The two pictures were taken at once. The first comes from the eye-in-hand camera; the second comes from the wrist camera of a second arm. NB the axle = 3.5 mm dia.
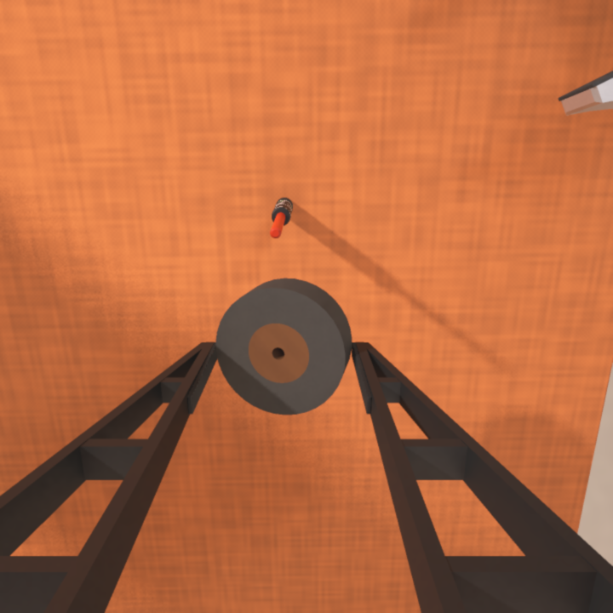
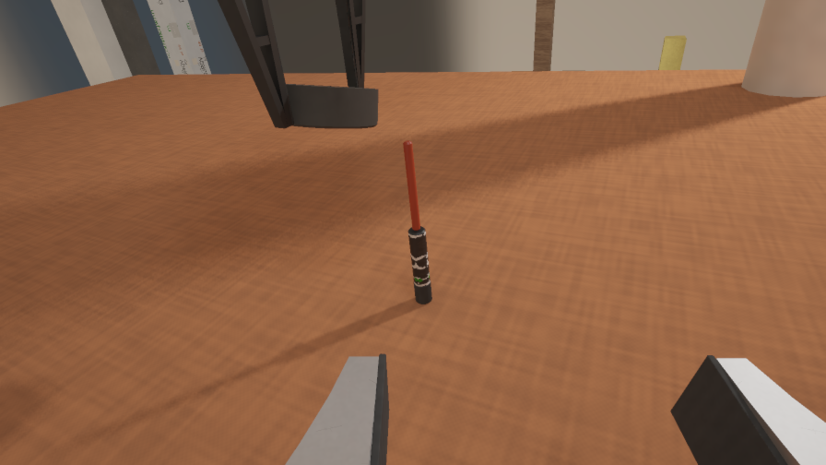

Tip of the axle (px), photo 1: (275, 233)
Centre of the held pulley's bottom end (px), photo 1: (291, 337)
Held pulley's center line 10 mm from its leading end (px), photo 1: (282, 349)
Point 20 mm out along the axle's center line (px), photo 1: (271, 245)
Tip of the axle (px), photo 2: (407, 141)
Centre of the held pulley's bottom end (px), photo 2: (327, 123)
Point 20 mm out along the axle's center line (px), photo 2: (401, 86)
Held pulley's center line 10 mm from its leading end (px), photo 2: (327, 96)
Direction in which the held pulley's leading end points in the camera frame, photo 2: [-0.05, 0.94, 0.33]
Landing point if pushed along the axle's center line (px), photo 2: (330, 140)
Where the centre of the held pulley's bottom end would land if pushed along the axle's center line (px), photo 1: (291, 330)

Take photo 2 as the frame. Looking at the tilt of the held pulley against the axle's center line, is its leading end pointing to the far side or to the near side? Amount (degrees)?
10° to the near side

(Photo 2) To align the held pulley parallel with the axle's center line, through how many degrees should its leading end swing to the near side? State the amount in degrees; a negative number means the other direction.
-10

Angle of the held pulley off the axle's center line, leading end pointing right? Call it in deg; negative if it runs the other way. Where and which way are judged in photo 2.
-10

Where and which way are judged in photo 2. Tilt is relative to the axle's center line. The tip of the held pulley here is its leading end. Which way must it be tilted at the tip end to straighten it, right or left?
right

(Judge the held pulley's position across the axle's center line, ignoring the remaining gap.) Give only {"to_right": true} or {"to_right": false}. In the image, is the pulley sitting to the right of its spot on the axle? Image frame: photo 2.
{"to_right": false}

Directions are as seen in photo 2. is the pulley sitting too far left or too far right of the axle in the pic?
too far left

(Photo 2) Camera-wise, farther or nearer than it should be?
Farther

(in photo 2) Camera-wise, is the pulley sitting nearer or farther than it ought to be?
farther

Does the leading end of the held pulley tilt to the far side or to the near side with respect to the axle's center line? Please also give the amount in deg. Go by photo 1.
0°
